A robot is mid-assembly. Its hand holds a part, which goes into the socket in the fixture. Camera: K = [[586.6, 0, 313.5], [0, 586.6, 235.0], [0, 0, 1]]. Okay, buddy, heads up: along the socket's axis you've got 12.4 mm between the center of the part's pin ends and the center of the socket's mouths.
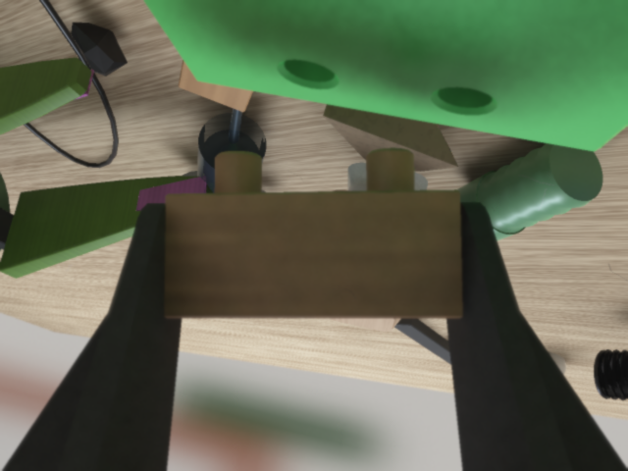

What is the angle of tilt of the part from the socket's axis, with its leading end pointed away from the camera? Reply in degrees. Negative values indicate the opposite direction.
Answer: -4

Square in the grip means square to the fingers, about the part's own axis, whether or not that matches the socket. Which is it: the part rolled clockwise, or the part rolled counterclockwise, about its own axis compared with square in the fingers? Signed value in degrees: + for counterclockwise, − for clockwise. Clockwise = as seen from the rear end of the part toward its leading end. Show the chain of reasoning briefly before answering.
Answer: Across its leading end, its midline runs from x=216, y=155 to x=413, y=151
Square in the fingers, that would run from x=215, y=154 to x=412, y=153
So it's rolled about 4° counterclockwise
So: 4

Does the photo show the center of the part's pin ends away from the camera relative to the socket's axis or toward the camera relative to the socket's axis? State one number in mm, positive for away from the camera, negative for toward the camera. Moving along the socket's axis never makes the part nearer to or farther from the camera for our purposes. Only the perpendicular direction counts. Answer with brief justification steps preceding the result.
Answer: Leading end at x=313, y=153, socket at x=384, y=88
Gap along the axis ≈ 12.4 mm
Pushed straight in, it lands at x=328, y=89
Its miss has a component of 12.8 px away from the camera
Scale that way ≈ 2.3 px/mm
Offset = 12.8 / 2.3 = 5.6 mm
So: 5.6

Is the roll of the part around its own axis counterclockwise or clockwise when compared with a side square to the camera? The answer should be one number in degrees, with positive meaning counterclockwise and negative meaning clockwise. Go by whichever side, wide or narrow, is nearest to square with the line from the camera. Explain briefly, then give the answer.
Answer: Across its leading end, its midline runs from x=216, y=155 to x=413, y=151
Square to the camera, that would run from x=215, y=154 to x=412, y=153
So it's rolled about 4° counterclockwise
So: 4

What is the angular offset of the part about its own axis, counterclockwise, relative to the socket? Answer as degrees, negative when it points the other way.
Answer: -2

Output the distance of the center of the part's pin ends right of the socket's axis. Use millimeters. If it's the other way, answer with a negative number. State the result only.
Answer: -9.5

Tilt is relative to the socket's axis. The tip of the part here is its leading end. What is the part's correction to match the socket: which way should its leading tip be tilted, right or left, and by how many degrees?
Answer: Right, 13 degrees

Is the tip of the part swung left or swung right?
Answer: It's swung left.
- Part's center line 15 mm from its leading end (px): x=313, y=237
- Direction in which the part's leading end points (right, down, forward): [0.00, -1.00, 0.08]
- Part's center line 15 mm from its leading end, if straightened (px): x=294, y=235
